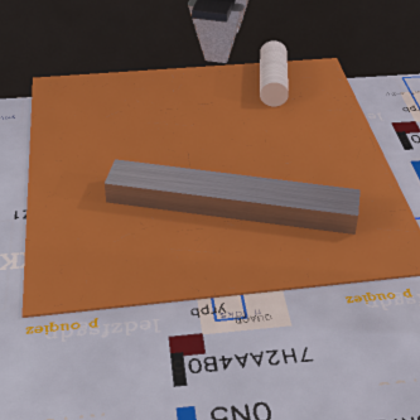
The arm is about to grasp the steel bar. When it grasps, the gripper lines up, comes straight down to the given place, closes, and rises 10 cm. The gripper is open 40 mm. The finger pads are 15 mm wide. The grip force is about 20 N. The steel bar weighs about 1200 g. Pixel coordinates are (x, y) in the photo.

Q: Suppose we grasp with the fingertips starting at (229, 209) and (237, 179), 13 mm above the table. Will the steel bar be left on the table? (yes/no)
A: no
